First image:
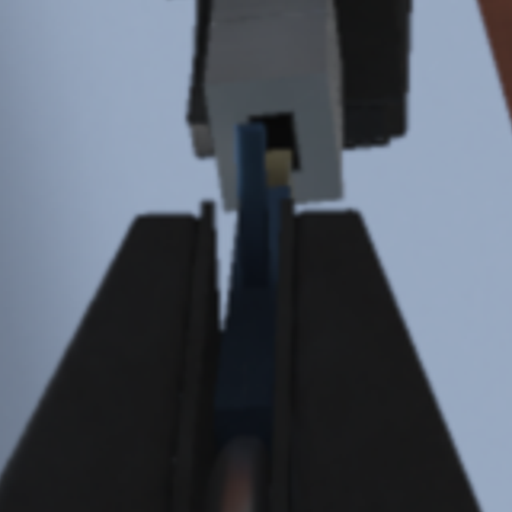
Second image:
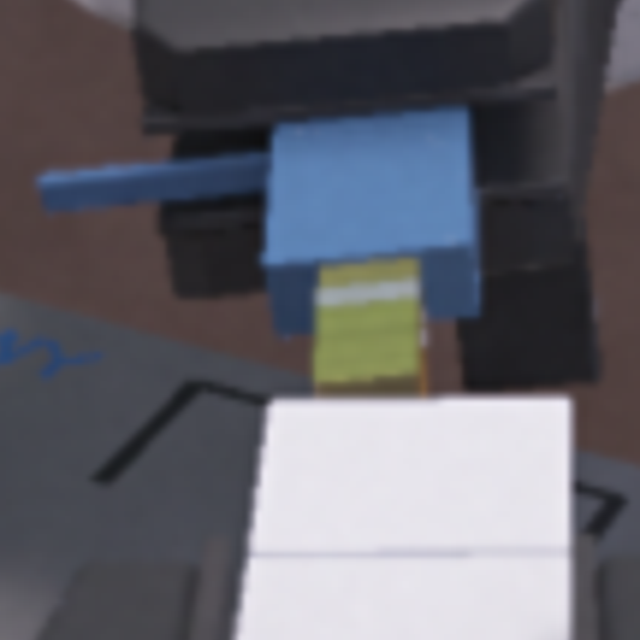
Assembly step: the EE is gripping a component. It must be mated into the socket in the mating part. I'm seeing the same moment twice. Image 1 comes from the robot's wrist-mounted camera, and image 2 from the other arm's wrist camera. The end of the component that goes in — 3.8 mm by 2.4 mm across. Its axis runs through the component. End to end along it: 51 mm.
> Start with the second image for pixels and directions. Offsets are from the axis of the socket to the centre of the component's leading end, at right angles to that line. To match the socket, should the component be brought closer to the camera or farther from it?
Closer
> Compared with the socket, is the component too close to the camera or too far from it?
Too far
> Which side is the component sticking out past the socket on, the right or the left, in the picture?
left
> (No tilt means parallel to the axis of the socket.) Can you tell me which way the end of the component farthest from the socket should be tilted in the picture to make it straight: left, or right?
Right
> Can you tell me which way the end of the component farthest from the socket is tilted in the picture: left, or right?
Left
